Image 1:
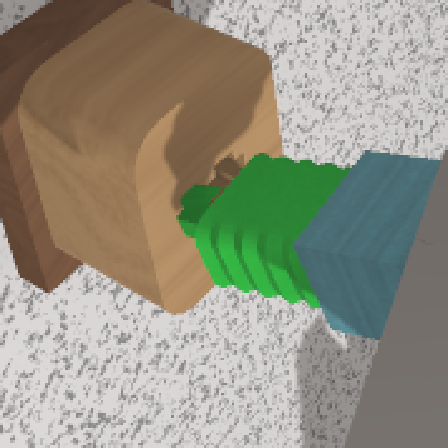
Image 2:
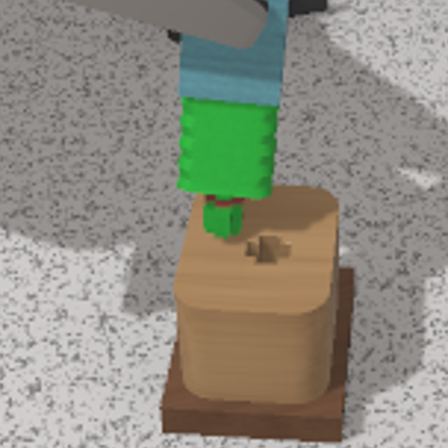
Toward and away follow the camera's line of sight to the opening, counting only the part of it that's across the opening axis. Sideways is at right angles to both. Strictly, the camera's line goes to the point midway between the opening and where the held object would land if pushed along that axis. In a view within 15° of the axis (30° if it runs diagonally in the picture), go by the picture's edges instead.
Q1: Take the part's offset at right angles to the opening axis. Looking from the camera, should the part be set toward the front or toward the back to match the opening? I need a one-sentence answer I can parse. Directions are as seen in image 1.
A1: It should be set toward the back.

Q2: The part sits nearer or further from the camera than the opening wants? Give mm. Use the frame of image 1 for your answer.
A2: Nearer, 5.6 mm.

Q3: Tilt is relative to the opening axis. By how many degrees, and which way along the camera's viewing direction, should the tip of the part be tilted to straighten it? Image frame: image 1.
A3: 10° toward the camera

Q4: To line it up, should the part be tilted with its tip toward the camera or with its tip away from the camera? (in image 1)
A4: Tilt it 10° with its tip toward the camera.

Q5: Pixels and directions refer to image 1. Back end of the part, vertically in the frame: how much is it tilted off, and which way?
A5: 12°, up

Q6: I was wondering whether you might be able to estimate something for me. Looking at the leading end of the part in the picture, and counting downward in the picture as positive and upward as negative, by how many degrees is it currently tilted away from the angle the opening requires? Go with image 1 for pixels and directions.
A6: +12°

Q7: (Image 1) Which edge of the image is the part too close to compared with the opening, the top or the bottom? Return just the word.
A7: bottom

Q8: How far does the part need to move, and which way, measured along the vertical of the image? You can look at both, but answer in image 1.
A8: 4.8 mm toward the top
